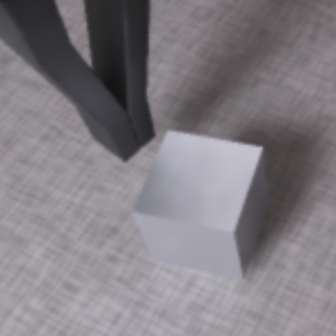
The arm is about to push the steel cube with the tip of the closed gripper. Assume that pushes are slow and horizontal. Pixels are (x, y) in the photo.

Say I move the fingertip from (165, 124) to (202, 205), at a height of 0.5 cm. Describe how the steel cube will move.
It slides, and turns counterclockwise by about 10° (seen from above).
